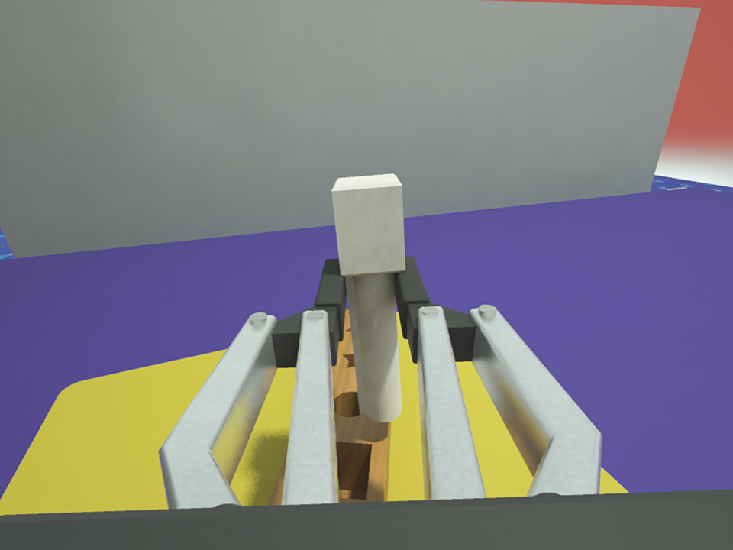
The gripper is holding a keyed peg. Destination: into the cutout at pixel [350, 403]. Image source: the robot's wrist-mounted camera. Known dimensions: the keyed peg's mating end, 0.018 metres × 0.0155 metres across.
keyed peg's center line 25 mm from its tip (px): (380, 362)
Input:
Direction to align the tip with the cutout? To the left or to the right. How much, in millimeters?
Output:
15.0 mm left
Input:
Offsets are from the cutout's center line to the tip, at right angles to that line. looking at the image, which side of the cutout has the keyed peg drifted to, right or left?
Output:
right
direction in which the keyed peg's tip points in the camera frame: [0.08, 0.92, 0.38]
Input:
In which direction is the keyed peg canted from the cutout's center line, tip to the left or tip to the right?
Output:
right
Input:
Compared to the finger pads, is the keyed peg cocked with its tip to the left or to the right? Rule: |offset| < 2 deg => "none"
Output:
right
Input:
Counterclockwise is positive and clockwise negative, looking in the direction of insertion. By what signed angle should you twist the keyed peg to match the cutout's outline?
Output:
-6.5°
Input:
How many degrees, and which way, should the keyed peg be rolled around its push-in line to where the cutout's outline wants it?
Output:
6.5° clockwise.
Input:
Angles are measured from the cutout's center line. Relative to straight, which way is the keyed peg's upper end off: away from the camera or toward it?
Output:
Its upper end is off away from the camera.
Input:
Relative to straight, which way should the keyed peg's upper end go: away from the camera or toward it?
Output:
Its upper end should go toward the camera.
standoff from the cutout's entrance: 11.3 mm
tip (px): (383, 410)
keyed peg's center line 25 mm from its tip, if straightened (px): (383, 363)
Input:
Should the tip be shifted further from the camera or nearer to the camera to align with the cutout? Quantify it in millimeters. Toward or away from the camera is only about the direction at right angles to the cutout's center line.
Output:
17.1 mm further
